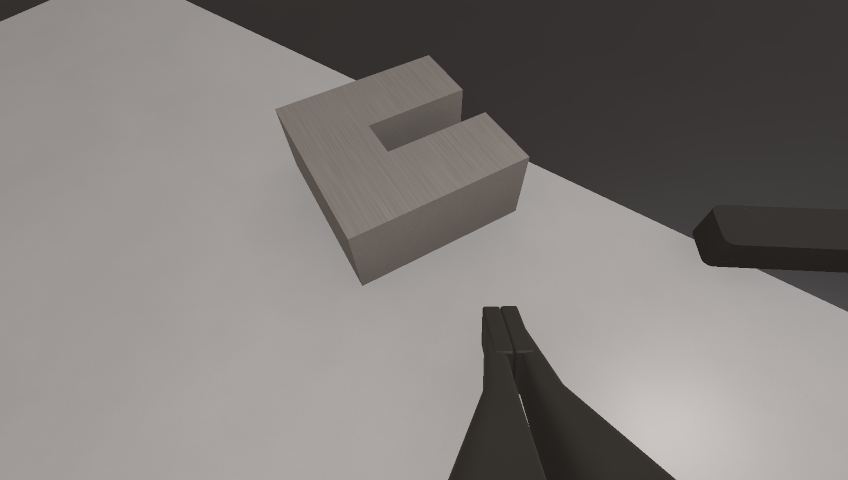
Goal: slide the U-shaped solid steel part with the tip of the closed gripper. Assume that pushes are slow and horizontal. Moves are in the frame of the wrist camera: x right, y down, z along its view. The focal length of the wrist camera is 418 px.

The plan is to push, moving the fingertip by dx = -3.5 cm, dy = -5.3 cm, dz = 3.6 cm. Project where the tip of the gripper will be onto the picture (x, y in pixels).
(403, 187)

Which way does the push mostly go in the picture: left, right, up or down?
up

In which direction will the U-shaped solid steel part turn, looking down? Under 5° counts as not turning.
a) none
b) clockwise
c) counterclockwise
a
